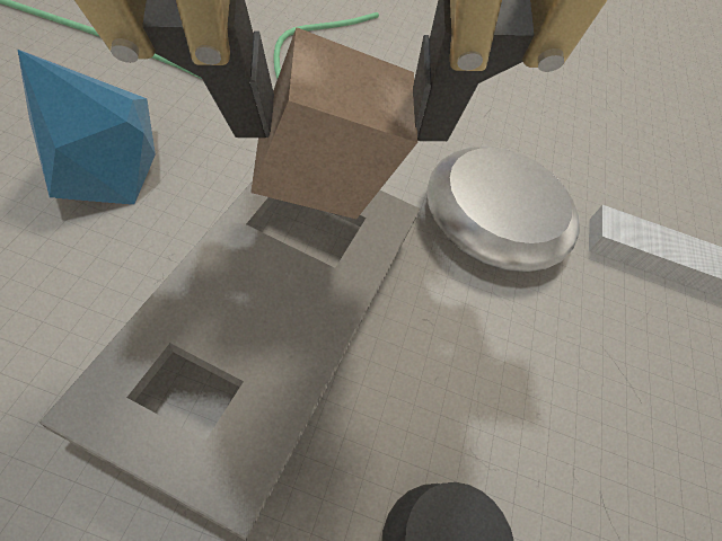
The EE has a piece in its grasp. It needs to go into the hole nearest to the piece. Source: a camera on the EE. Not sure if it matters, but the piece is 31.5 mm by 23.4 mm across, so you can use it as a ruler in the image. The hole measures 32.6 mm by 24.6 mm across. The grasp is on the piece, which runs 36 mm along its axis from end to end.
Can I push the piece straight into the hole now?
Not yet. Swing the piece's rear end 14 degrees to the left and 7 degrees away from the viewer, pivoting on its bottom. Roll it 26 degrees clockwise, as seen from its rear end. Move the piece 2 mm to the right and 1 mm away from the viewer. Then slide it straight in.
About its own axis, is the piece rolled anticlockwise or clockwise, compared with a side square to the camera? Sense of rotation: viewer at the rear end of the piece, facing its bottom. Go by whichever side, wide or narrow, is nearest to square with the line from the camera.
anticlockwise
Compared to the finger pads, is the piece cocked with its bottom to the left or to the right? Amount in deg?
left, 22 degrees
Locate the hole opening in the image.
[307, 221]
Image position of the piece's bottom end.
[308, 173]
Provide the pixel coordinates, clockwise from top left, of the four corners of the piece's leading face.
[259, 127], [357, 157], [356, 219], [250, 192]
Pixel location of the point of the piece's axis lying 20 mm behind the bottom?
[332, 129]
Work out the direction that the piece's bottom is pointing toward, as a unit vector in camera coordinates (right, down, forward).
[-0.40, 0.41, 0.82]
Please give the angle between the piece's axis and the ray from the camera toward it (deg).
41 degrees
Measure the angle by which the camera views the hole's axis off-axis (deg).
40 degrees
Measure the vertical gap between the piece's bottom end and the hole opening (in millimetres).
23 mm
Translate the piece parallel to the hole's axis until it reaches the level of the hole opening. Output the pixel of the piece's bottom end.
[301, 222]
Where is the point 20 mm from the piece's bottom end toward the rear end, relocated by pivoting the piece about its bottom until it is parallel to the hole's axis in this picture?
[315, 118]
